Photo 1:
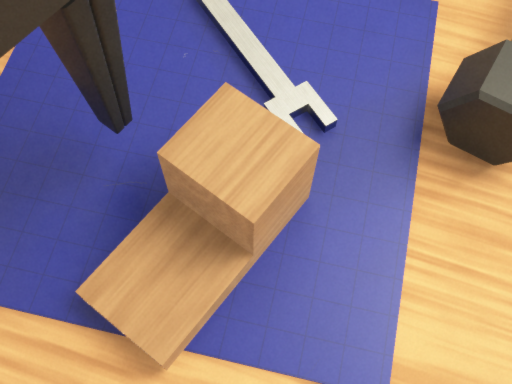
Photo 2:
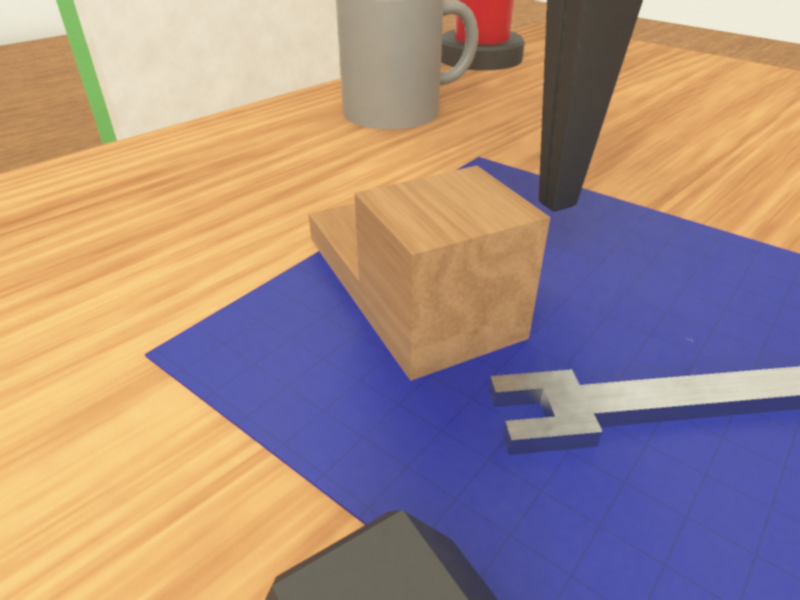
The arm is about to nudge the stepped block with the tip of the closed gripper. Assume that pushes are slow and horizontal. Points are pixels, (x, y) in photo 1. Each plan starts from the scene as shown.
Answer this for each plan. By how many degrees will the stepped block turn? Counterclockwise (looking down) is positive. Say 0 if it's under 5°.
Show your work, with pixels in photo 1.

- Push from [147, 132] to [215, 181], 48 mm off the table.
Center of mass: [220, 204]
Looking along the push, its line passes 1 mm left of the center of mass.
That leaves almost no lever to turn it.
Answer: 0

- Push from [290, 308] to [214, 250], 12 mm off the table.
Center of mass: [220, 204]
Looking along the push, its line passes 19 mm left of the center of mass.
Pushing on the left turns it clockwise.
Answer: -18

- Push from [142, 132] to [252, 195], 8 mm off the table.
Center of mass: [220, 204]
Looking along the push, its line passes 19 mm left of the center of mass.
Pushing on the left turns it clockwise.
Answer: -29

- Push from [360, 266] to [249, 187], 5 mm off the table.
Center of mass: [220, 204]
Looking along the push, its line passes 24 mm right of the center of mass.
Pushing on the right turns it counterclockwise.
Answer: 27

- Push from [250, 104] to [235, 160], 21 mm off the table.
Center of mass: [220, 204]
Looking along the push, its line passes 1 mm left of the center of mass.
That leaves almost no lever to turn it.
Answer: 0

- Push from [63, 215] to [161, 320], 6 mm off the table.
Center of mass: [220, 204]
Looking along the push, its line passes 61 mm right of the center of mass.
Pushing on the right turns it counterclockwise.
Answer: 33
